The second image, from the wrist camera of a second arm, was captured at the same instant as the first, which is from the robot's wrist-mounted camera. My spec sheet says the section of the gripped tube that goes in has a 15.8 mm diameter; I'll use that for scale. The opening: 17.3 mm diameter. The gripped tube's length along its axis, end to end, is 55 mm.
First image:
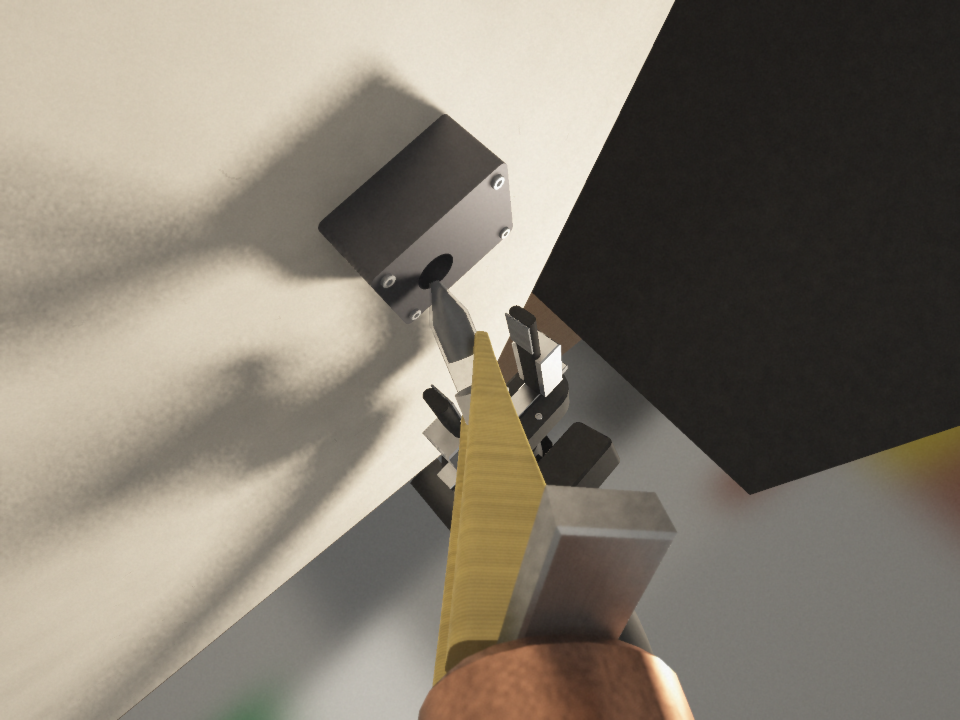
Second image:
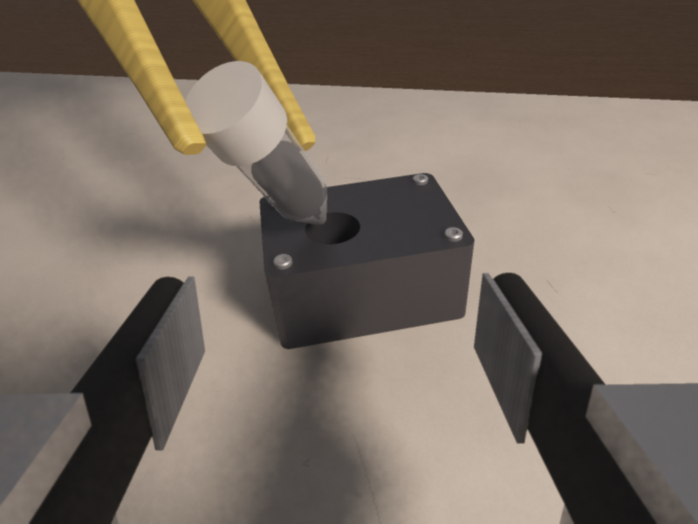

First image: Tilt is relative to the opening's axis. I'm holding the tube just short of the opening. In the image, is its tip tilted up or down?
Up

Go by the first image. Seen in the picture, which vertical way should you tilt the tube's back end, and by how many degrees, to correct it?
Up, 23°

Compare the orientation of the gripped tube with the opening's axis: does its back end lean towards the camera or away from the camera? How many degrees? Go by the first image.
Away, 20°

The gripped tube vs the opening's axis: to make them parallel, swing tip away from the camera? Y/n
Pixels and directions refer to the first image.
Yes

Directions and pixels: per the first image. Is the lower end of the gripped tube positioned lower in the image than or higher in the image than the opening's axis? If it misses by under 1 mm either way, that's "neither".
Lower

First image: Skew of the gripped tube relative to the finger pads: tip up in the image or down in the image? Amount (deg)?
Up, 52°

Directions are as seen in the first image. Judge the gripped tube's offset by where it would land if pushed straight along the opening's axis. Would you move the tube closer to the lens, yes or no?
No

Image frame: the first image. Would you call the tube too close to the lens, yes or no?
Yes
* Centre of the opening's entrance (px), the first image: (436, 271)
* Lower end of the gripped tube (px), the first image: (434, 282)
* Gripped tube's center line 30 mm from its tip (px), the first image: (464, 355)
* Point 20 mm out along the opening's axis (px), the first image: (471, 306)
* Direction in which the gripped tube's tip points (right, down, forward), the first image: [-0.38, -0.92, -0.11]
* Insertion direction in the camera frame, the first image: [-0.67, -0.70, 0.25]
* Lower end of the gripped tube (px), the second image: (320, 219)
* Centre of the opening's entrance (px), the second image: (332, 227)
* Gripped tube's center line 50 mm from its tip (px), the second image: (233, 111)
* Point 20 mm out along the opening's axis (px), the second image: (326, 169)
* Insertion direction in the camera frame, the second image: [0.06, 0.78, 0.63]
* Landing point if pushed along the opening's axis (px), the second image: (321, 227)
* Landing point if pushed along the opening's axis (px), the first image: (428, 276)

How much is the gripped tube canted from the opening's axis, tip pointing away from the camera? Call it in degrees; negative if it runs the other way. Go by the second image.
24

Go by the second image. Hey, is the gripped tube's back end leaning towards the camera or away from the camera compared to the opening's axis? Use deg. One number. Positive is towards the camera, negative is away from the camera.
24

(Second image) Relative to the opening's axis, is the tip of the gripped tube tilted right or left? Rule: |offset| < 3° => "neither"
Right

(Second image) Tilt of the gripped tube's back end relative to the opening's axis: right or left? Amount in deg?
Left, 18°
